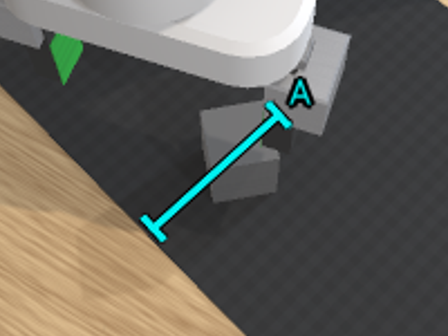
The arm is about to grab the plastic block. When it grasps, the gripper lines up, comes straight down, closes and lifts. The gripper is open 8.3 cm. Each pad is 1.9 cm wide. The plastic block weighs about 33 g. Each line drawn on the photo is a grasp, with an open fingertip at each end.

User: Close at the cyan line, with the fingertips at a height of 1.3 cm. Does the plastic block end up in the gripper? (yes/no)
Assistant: yes
